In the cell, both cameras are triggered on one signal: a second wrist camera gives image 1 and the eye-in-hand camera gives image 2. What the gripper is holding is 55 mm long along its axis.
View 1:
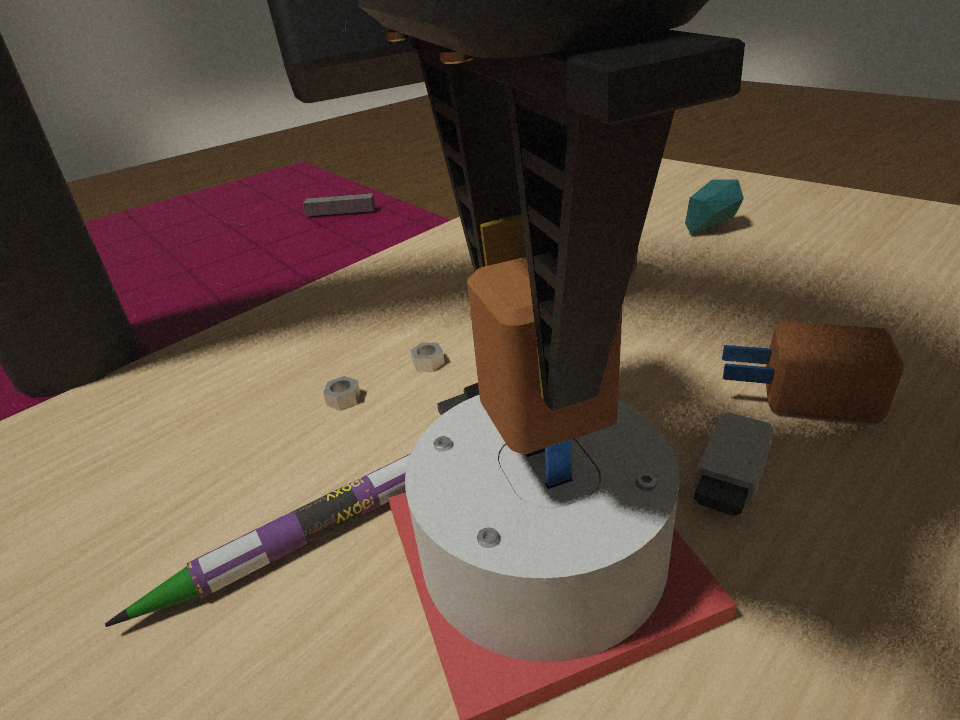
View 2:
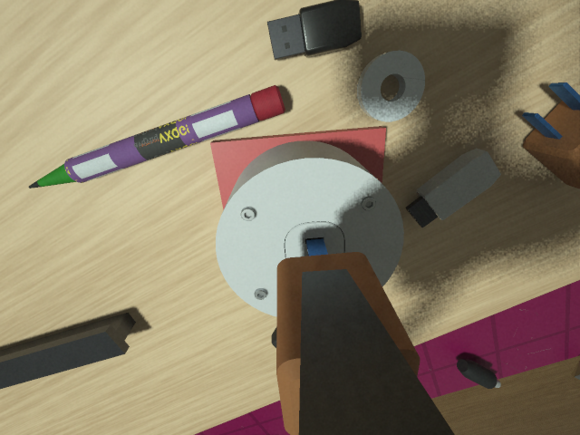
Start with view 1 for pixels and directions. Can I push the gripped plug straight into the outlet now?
Yes. It's lined up and straight, so push it straight in.
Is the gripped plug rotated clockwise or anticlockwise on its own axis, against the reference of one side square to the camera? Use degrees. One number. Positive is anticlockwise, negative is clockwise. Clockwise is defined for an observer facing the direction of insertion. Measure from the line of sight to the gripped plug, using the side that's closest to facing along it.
24
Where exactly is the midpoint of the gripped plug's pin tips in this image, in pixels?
[548, 465]
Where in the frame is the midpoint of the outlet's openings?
[547, 466]
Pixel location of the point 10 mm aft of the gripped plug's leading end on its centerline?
[547, 436]
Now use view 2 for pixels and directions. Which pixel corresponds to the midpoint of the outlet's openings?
[315, 254]
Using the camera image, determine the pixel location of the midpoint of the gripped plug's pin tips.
[315, 255]
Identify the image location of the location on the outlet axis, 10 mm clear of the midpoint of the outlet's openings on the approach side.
[318, 270]
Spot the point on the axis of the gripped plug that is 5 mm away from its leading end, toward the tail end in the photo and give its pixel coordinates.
[317, 262]
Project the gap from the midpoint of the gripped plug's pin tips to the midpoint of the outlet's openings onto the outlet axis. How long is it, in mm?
0.2 mm
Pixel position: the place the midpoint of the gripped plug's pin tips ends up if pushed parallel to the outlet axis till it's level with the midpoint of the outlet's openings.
[315, 255]
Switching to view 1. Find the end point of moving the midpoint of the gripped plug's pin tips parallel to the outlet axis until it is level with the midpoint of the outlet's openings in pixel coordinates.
[548, 466]
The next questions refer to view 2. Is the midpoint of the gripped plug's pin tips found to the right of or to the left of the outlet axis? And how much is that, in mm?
0.1 mm right
